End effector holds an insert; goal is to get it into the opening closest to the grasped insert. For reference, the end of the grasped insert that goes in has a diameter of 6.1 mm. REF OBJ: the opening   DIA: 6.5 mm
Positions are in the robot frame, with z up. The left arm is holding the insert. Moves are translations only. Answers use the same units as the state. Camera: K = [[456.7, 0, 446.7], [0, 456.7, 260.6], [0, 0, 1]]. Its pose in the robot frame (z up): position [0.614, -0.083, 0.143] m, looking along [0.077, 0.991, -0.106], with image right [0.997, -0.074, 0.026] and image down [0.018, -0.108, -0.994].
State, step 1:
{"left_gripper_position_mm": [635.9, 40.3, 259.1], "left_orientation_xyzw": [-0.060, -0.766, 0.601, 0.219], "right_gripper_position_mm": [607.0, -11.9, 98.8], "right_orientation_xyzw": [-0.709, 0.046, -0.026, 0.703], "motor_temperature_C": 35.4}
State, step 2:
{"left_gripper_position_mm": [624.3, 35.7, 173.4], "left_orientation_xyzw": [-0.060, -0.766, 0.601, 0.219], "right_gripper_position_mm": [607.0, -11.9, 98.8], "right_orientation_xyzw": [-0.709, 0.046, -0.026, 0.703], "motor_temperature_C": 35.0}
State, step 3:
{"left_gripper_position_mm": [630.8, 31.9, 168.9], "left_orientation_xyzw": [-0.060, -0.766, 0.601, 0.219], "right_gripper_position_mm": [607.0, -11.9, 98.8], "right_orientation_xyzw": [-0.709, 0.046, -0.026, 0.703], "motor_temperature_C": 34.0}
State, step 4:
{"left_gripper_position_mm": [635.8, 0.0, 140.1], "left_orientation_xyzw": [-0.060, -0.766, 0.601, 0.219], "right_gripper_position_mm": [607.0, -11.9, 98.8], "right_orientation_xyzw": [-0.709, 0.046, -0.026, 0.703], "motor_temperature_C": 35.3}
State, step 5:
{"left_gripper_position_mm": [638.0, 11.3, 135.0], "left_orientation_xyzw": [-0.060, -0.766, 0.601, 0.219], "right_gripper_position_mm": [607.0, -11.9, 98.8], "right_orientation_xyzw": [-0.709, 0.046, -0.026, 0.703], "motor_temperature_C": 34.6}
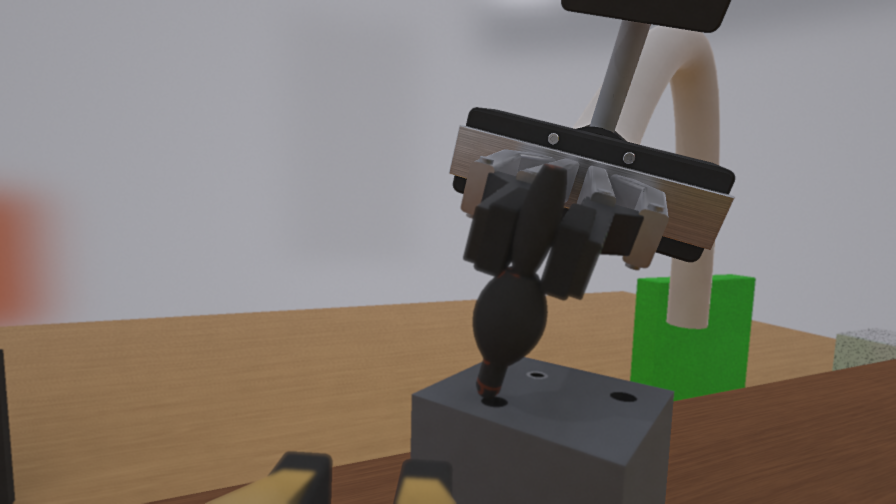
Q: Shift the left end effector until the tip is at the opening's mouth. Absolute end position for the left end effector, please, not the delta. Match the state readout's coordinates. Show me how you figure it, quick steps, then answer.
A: Now at [638.0, 11.3, 135.0]
Move by [1.8, -1.7, -1.5]
x: 638.0 + 1.8 = 639.8
y: 11.3 - 1.7 = 9.6
z: 135.0 - 1.5 = 133.5
Final answer: [639.8, 9.6, 133.5]
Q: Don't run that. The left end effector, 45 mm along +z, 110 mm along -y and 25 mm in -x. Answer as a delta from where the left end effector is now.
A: [-25.0, -110.0, 45.0]
